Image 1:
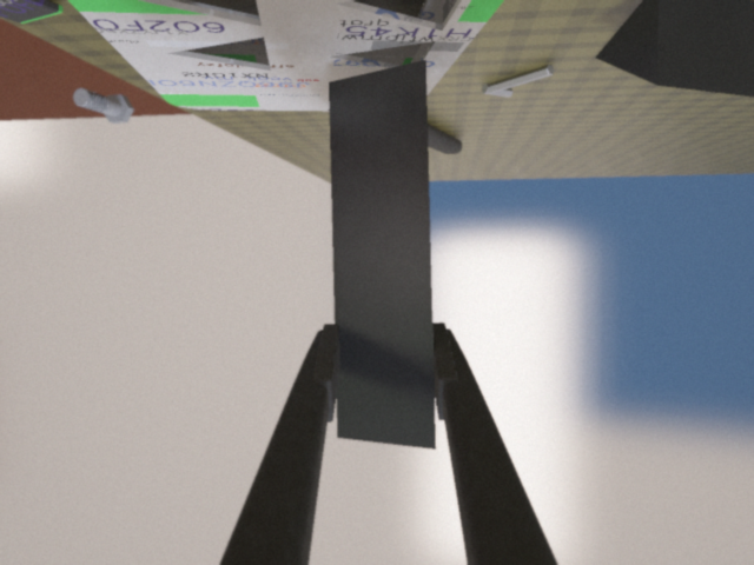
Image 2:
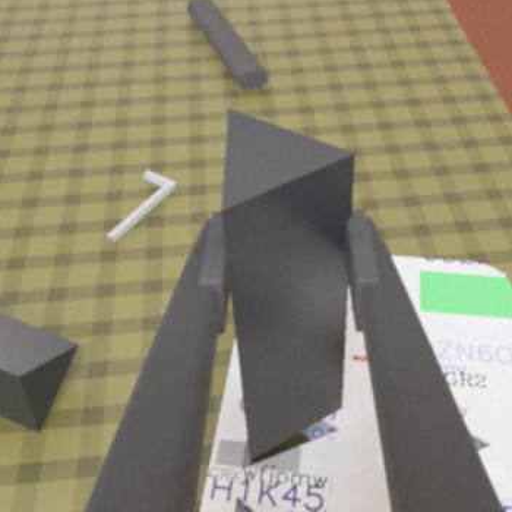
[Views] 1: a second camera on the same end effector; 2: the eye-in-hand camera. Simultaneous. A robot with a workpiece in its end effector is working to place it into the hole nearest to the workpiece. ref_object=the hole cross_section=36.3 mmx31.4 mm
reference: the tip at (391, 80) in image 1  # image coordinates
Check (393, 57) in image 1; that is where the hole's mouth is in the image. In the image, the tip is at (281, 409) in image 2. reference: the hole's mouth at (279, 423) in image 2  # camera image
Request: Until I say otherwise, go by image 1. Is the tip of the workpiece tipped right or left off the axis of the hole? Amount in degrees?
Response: 1° left
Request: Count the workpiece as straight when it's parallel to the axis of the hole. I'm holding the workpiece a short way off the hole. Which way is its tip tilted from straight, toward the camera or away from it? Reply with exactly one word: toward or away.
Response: away
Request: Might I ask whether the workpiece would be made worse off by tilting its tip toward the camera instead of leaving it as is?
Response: No
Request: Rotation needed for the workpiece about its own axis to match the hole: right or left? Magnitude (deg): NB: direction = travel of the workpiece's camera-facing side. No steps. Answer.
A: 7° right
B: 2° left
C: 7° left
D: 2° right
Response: A
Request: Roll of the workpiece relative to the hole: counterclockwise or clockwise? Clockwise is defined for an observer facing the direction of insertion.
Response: counterclockwise
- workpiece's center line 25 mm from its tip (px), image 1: (393, 155)
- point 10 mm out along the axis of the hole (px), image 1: (393, 89)
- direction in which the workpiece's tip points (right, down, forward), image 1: [-0.02, -1.00, 0.01]
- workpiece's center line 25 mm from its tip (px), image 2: (279, 368)
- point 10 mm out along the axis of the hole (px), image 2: (279, 406)
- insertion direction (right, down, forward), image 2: [0.02, 0.78, 0.63]
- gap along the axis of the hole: 7 mm
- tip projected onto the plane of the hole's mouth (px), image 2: (281, 420)
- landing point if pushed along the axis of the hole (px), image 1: (390, 58)
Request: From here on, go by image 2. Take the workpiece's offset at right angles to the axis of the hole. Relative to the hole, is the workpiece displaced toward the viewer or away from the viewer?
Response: Away from the viewer
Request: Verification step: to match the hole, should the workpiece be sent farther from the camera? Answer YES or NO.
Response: NO
